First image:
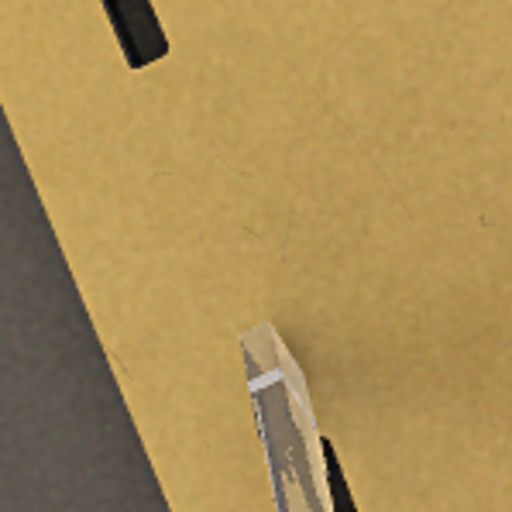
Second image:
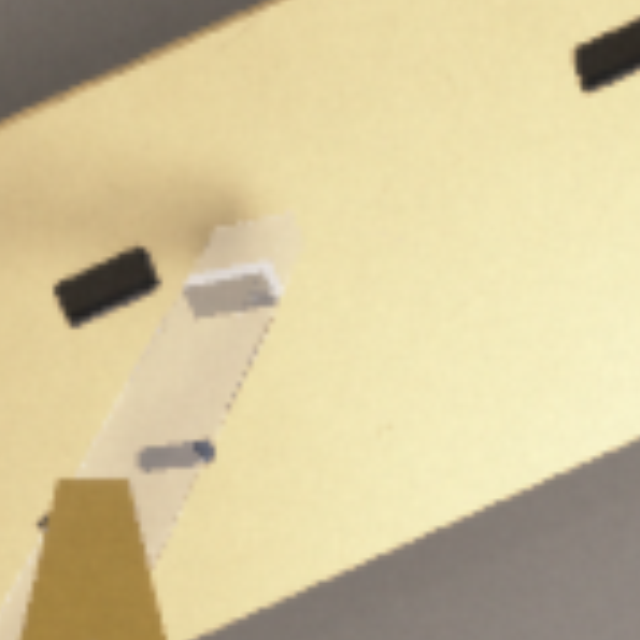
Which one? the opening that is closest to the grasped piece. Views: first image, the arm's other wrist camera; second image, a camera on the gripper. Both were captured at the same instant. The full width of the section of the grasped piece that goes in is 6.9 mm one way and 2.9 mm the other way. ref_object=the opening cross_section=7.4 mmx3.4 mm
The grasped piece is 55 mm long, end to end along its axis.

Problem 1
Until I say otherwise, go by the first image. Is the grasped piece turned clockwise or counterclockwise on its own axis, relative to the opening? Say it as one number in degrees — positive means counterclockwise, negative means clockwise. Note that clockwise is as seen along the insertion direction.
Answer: 2

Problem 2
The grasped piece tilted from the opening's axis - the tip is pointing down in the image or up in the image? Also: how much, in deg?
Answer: Up, 29 degrees

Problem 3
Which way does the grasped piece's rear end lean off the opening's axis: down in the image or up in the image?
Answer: Down

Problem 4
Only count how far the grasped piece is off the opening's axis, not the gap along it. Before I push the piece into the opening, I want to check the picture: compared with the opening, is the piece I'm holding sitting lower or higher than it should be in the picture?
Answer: higher
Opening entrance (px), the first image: (323, 483)
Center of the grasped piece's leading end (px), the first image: (271, 353)
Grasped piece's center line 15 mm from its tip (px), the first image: (297, 471)
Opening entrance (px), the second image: (107, 287)
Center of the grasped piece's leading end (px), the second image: (260, 235)
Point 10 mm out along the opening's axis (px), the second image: (130, 319)
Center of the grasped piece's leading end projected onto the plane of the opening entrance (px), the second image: (253, 229)
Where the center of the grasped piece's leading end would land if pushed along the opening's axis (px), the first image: (278, 350)
